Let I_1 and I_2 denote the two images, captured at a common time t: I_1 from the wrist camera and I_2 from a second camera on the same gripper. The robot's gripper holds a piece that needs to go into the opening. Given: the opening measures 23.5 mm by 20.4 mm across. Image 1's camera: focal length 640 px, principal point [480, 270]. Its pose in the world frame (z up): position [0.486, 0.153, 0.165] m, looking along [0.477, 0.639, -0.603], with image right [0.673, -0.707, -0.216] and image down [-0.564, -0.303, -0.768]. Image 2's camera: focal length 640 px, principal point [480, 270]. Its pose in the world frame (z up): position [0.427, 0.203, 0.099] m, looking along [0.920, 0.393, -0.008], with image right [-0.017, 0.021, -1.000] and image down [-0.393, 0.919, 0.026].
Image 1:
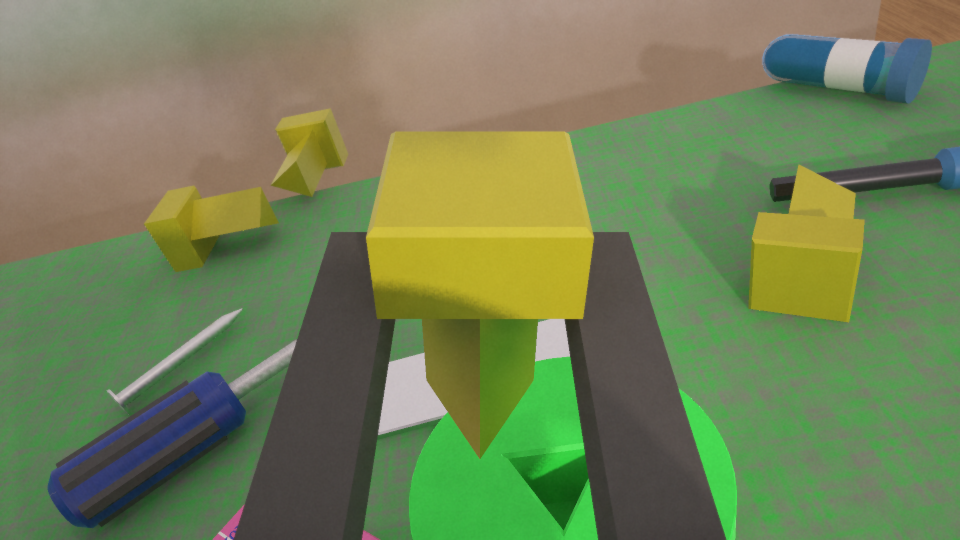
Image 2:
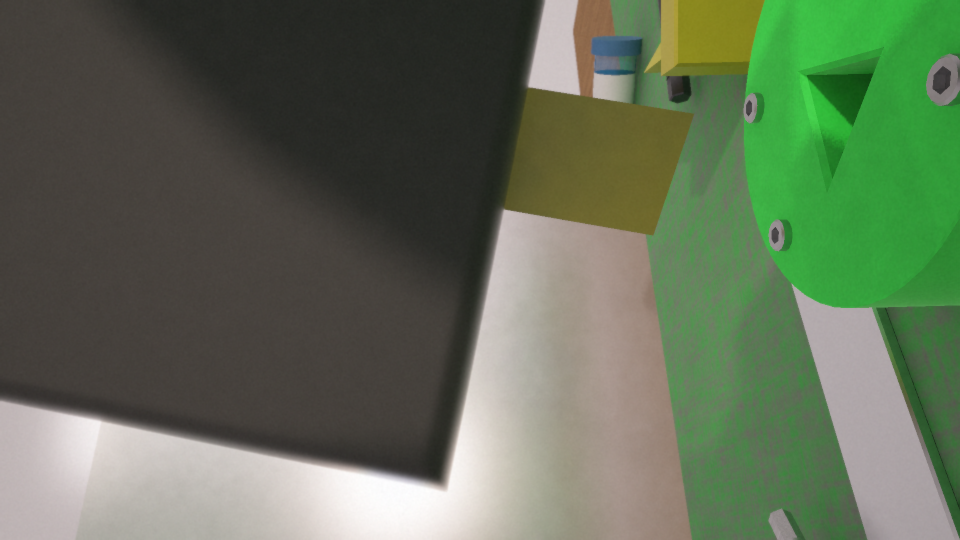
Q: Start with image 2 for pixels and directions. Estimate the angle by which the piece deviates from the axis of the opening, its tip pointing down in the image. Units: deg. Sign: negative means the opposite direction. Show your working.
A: Tip at [669, 158]
20 mm back along its center line: [552, 139]
If it were straight, that would be at [551, 161]
The difference has a component of 22.1 px up in the image
At about 6.01 px/mm, that's 22.1 / 6.01 = 3.7 mm
Its back end leans asin(3.7 / 20) = 11° that way, so its tip points down in the image
Answer: 11
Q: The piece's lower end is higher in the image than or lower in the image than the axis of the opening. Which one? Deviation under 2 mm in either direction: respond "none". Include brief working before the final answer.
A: Tip at [669, 158], opening at [832, 105]
Gap along the axis ≈ 31.6 mm
Pushed straight in, it lands at [856, 154]
Its miss has a component of 49.3 px down in the image
Scale that way ≈ 5.91 px/mm
Offset = 49.3 / 5.91 = 8.3 mm
Answer: lower
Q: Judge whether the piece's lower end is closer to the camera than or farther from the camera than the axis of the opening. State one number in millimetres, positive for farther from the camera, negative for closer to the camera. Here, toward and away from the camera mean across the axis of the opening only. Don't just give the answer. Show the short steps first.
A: Image 2: tip at [669, 158], opening at [832, 105]
Image 1: tip at [479, 404], opening at [557, 474]
Let g be the gap along the axis, d the offset away from image 2's camera, and s the offset downward in image 2
s ≈ 8.4 mm
In image 2 it looks 23.4 mm out along the axis: 0.88 g + 0.48 d - 0.02 s = 23.4
In image 1 it looks -11.9 mm across the axis (right is positive): 0.63 d - 0.78 s = -11.9
Solving: g = 31.4 mm, d = -8.5 mm
Answer: -8.5
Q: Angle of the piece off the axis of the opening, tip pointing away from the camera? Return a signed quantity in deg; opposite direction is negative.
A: -7
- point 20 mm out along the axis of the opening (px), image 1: [543, 421]
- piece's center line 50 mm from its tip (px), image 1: [479, 195]
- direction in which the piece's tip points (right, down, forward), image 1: [0.00, 0.79, 0.62]
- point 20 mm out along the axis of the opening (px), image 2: [721, 108]
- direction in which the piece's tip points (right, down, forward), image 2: [0.98, 0.18, -0.07]
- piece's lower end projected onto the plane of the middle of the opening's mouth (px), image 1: [509, 491]
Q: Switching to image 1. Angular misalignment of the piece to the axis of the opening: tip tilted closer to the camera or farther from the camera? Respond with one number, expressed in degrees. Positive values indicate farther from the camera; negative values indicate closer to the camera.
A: 2
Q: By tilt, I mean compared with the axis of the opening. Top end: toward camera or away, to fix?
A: away
